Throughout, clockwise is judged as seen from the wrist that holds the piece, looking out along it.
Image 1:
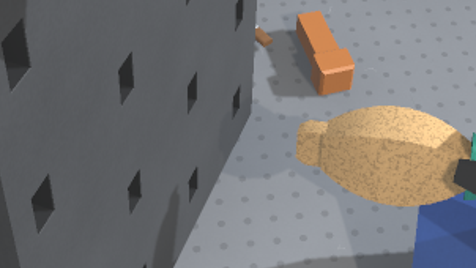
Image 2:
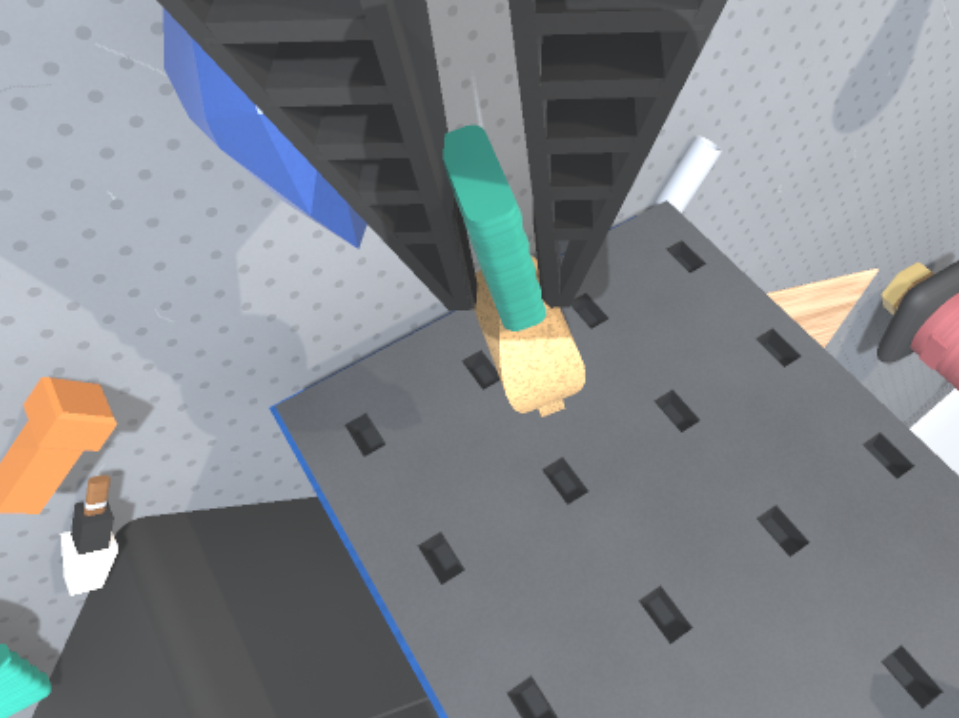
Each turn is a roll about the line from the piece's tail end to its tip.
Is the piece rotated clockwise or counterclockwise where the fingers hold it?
Counterclockwise
